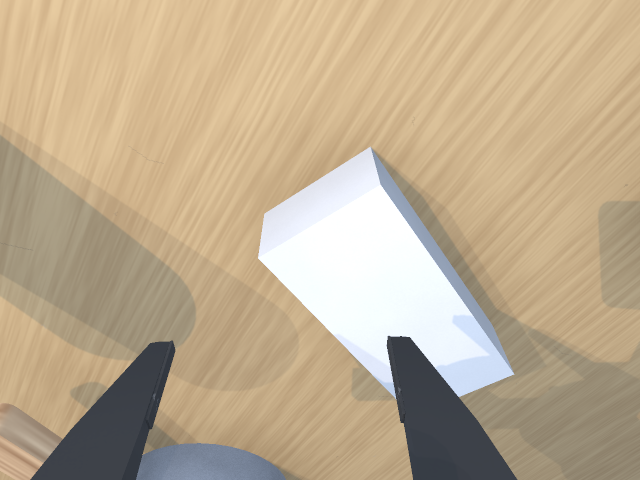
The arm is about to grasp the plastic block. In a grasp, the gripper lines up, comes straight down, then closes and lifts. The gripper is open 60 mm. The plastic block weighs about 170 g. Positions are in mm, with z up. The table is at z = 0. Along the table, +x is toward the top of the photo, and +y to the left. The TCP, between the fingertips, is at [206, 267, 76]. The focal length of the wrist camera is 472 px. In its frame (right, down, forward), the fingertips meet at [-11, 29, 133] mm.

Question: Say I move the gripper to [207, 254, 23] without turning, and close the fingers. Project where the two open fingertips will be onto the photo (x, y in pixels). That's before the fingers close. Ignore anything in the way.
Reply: [240, 234] and [401, 231]

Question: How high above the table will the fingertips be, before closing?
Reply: 23 mm

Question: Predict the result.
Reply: A finger hits the plastic block on the way in.
